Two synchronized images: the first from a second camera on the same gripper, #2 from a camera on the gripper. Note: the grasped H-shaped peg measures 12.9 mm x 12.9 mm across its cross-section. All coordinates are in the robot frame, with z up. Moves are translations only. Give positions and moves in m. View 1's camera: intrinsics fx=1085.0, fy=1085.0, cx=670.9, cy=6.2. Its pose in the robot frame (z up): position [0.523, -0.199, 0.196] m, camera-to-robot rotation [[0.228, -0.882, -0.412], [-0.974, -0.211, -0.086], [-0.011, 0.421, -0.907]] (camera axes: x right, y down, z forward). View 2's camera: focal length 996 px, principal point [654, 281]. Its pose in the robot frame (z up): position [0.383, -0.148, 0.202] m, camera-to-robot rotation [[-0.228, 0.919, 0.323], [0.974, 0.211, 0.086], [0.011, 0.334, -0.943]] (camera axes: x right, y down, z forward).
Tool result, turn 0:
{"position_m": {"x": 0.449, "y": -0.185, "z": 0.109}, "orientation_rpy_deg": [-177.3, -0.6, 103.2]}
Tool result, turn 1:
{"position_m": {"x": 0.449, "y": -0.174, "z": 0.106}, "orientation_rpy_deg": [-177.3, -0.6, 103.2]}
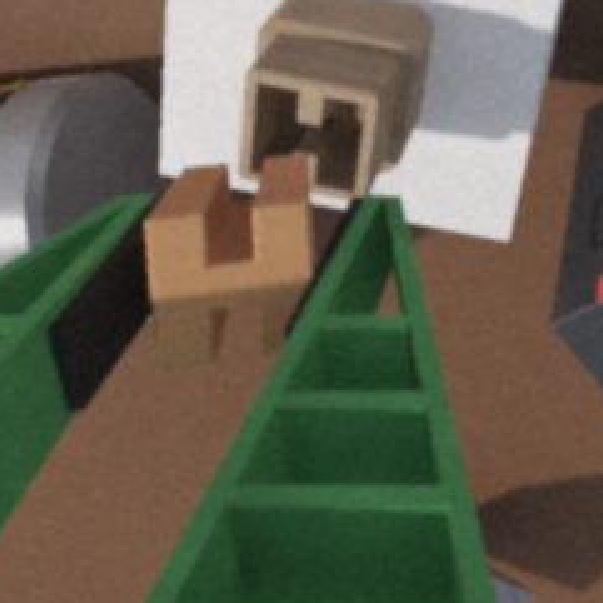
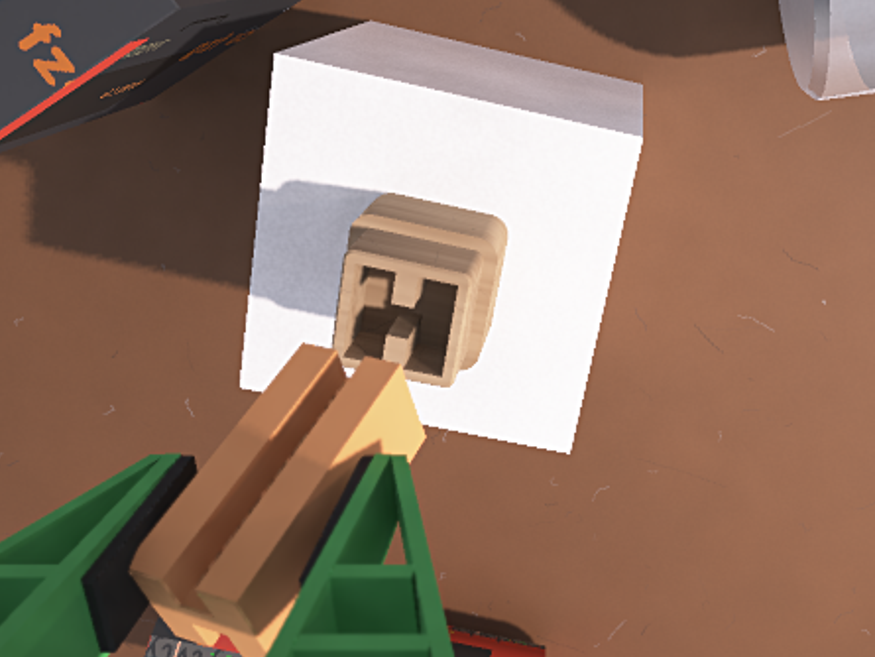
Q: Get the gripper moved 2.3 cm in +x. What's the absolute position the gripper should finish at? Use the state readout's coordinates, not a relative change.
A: {"x": 0.472, "y": -0.174, "z": 0.106}
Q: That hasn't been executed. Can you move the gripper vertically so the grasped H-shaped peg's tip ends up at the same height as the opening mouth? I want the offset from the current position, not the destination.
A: {"x": 0.000, "y": 0.000, "z": -0.018}
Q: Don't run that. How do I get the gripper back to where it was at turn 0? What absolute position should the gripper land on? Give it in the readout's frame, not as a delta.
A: {"x": 0.449, "y": -0.185, "z": 0.109}
